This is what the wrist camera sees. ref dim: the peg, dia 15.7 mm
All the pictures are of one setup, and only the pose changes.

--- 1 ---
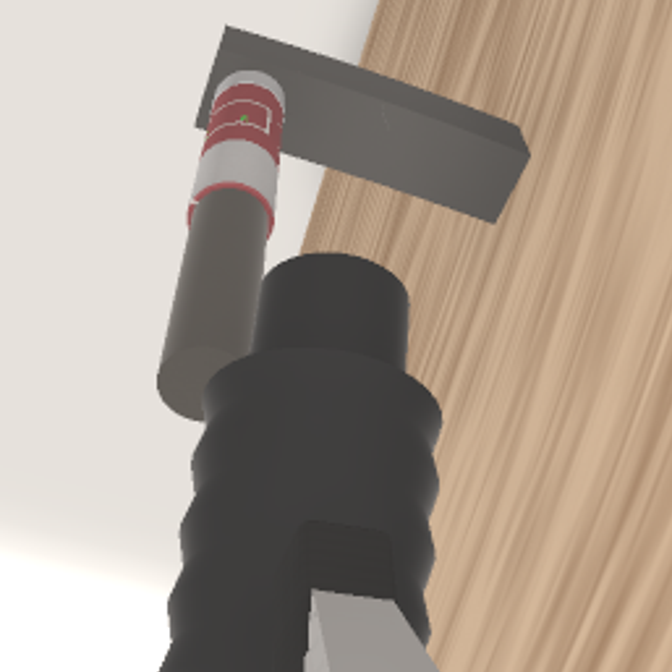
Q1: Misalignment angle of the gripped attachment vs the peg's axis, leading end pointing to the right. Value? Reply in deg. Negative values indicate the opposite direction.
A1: 3
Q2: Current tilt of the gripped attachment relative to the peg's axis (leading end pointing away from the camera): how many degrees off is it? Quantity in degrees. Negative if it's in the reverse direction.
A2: -20
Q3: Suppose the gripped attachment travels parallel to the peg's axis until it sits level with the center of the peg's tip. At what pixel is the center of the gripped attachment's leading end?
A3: [333, 253]

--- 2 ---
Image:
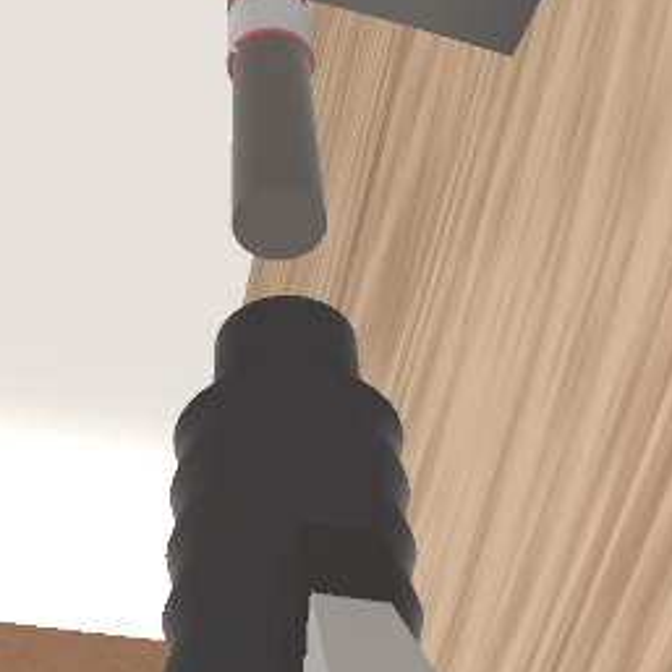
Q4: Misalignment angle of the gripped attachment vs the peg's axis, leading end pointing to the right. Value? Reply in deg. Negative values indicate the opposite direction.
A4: 1
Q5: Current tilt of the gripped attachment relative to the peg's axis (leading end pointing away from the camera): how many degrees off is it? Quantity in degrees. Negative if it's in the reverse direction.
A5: 1
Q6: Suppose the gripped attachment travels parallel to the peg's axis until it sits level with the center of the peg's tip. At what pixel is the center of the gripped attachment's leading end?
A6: [279, 224]

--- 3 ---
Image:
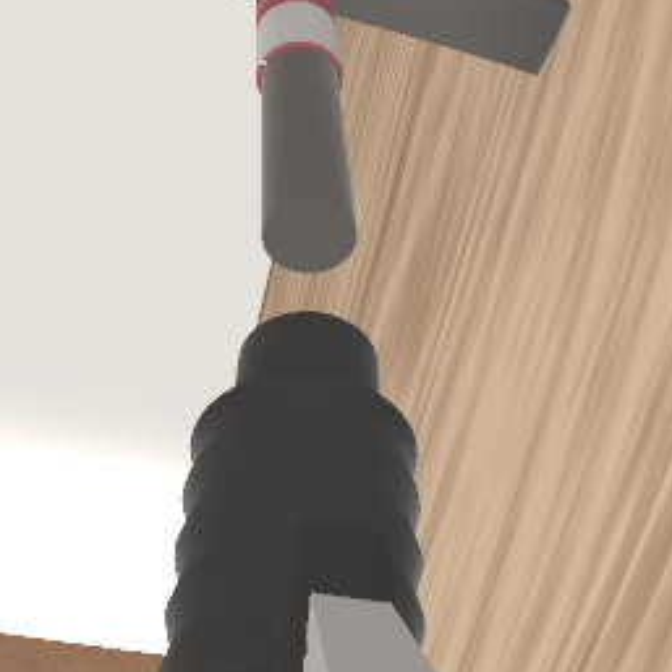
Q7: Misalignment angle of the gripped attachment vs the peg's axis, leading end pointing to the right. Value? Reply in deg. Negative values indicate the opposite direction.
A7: 4
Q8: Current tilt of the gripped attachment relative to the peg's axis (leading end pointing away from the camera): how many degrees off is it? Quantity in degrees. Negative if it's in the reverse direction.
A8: 4
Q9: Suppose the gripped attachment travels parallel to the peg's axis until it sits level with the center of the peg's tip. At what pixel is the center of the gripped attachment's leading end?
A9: [302, 246]

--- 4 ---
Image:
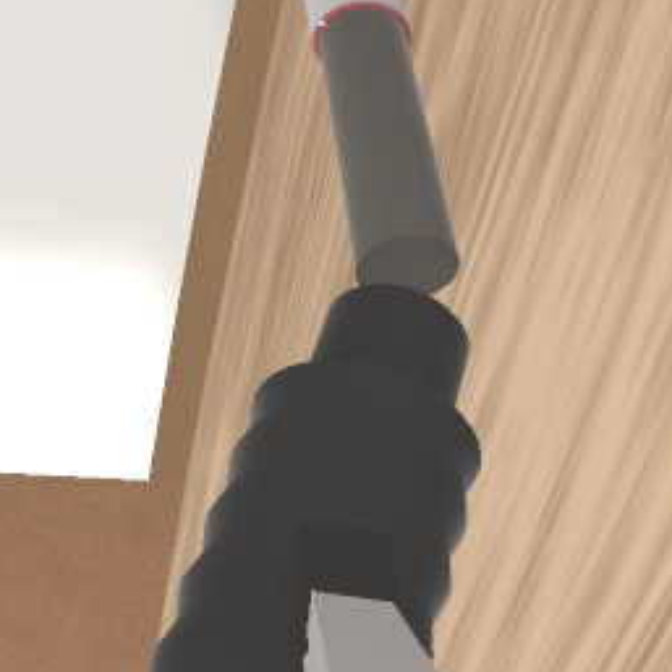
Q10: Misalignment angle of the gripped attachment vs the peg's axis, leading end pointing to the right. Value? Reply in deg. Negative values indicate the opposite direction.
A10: 19
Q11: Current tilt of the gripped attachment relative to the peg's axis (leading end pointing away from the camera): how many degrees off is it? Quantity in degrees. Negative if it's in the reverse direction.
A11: 11
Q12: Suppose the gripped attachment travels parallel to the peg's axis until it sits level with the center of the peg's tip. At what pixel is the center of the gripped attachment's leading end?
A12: [384, 259]

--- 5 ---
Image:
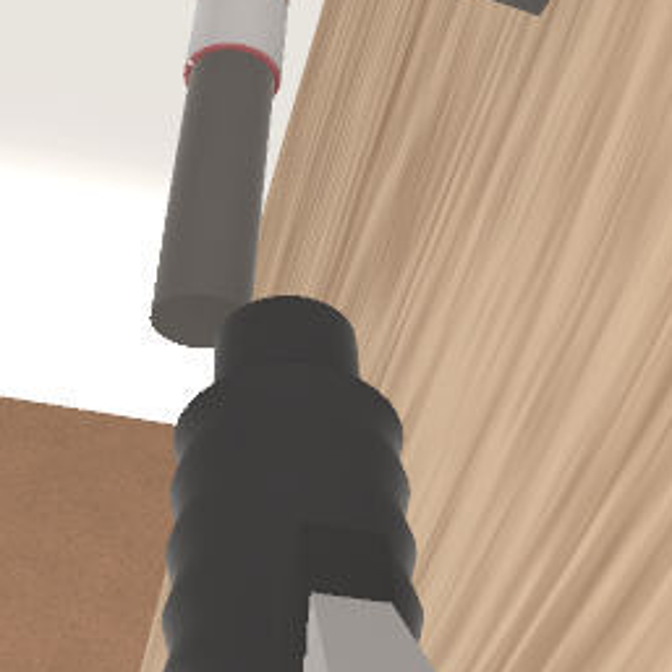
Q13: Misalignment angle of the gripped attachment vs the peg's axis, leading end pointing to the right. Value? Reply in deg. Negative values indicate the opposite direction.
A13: -3
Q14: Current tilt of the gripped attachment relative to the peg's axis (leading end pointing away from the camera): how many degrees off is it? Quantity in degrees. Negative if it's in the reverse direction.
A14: 15
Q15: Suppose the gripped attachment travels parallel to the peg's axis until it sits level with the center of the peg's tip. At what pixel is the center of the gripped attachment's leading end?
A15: [289, 301]

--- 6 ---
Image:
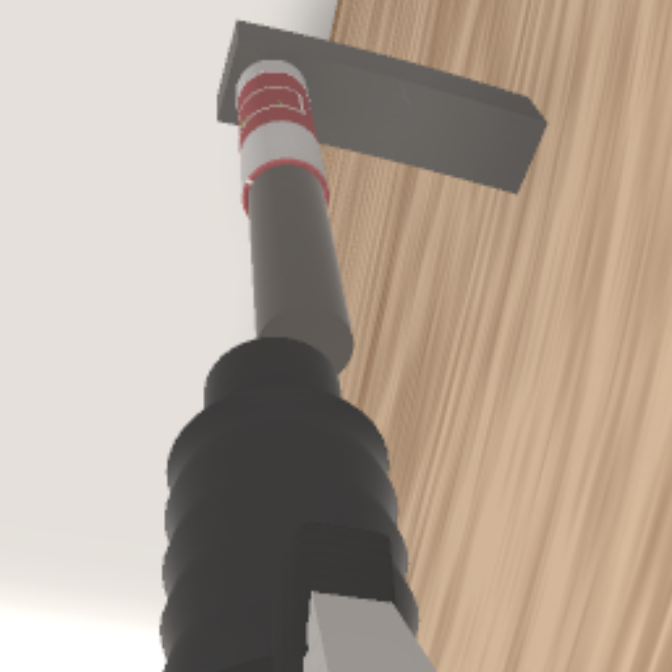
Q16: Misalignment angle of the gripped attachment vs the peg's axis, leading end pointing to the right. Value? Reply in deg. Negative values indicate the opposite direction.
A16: 0
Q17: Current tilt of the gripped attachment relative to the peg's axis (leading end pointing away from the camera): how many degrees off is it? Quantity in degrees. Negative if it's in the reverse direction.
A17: 0
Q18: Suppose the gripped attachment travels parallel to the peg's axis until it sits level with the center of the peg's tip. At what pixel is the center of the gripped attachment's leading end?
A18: [268, 343]

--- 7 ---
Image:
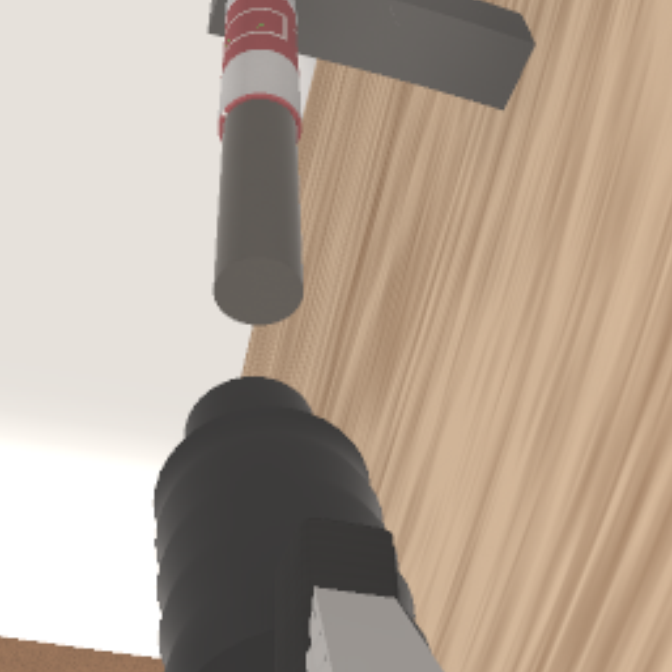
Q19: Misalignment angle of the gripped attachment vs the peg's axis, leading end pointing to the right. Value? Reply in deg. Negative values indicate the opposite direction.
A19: -6
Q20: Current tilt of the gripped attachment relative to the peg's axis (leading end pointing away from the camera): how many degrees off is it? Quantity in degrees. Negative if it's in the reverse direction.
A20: 18
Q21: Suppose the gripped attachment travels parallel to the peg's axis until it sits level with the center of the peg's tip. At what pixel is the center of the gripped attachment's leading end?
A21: [251, 301]

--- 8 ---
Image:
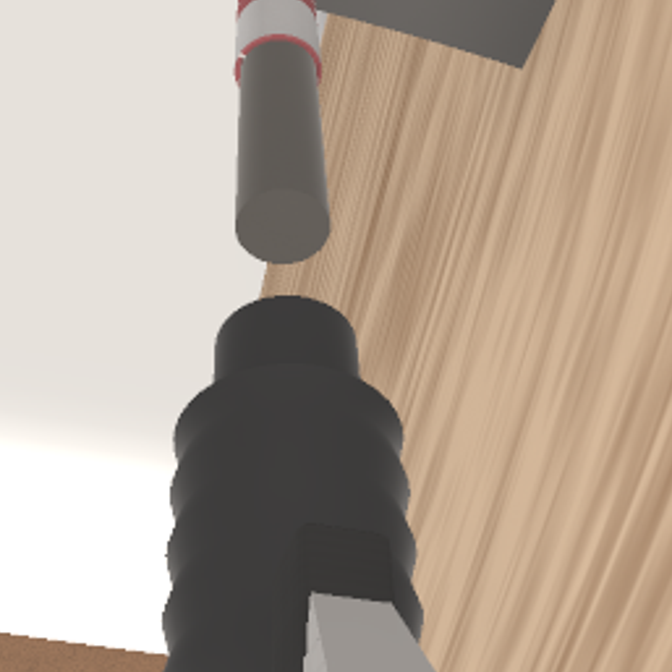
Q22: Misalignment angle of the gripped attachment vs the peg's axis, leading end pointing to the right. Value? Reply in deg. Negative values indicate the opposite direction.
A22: 0
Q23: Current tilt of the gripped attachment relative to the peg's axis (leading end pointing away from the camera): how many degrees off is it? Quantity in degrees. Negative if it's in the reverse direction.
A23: 0
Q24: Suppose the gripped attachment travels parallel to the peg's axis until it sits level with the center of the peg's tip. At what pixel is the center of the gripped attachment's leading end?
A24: [282, 227]
